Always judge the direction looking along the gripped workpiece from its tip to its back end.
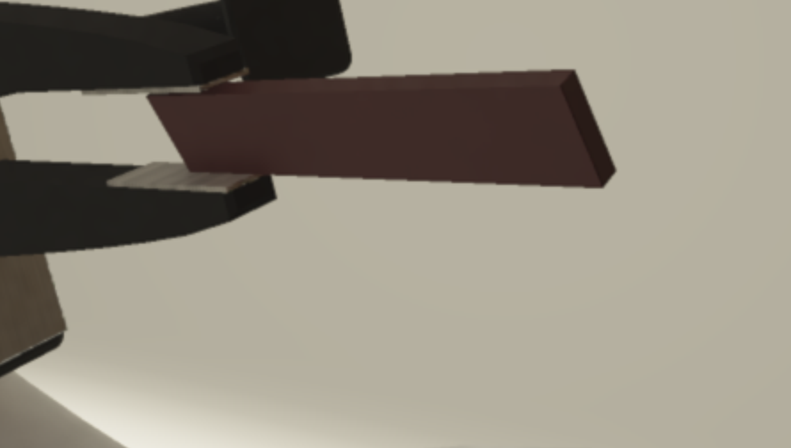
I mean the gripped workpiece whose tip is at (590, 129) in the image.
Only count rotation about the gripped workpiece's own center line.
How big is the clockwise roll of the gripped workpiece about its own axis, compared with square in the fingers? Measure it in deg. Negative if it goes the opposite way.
-16
